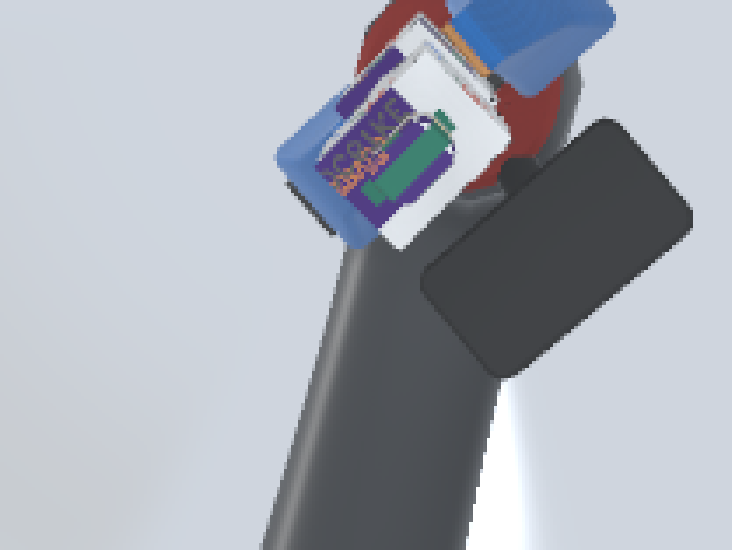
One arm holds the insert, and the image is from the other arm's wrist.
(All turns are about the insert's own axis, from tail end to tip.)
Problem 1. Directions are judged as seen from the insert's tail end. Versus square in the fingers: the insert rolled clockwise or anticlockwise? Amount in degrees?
Clockwise, 3°

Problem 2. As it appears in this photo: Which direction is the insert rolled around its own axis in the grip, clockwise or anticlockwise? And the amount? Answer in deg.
Anticlockwise, 3°
